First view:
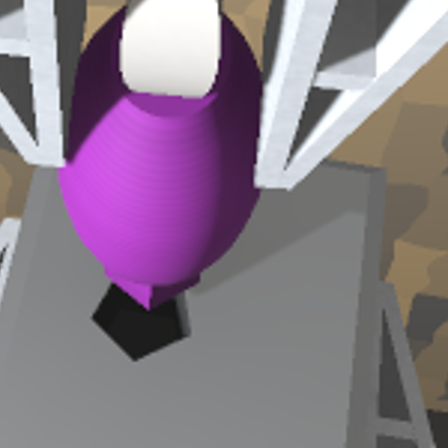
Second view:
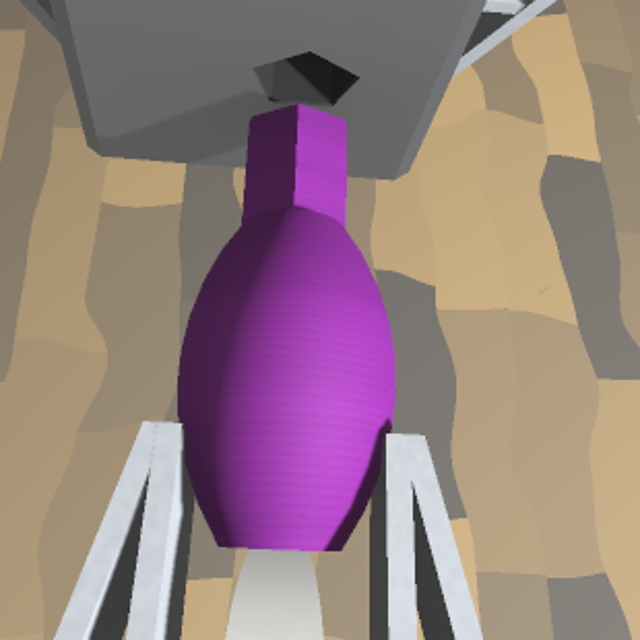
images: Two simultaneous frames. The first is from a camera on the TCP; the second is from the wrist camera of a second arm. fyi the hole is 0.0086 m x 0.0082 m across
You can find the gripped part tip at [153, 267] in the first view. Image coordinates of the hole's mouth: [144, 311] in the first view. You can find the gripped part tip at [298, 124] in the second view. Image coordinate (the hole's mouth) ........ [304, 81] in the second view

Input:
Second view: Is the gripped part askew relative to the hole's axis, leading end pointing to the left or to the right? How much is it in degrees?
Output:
Left, 0.7°
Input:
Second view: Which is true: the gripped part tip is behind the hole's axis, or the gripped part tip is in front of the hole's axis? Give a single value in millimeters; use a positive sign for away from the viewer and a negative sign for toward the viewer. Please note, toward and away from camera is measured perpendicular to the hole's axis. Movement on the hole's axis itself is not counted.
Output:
3.2
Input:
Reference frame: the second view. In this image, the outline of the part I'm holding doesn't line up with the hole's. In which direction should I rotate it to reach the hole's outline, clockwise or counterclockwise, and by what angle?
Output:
Clockwise, 4.6°.
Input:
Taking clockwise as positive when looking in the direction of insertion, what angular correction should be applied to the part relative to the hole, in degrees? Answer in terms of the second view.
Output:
4.6°
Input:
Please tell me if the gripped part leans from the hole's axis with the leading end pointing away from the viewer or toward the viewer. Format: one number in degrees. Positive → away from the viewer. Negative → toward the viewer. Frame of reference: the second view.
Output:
-3.6
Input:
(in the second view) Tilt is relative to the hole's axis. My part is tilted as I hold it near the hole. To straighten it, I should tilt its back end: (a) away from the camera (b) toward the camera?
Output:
b
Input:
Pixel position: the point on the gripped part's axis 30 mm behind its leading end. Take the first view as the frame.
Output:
[170, 62]
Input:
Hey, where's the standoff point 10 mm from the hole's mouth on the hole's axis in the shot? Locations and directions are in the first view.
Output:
[148, 264]
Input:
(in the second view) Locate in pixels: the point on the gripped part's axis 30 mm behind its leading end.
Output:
[280, 528]
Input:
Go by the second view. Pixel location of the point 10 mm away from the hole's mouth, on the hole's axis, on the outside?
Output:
[299, 191]
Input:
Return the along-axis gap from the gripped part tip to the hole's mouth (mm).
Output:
2.4 mm
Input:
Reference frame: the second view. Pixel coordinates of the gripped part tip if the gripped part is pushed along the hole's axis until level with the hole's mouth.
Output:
[299, 100]
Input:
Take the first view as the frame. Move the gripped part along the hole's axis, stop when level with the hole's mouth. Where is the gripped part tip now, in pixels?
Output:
[152, 278]
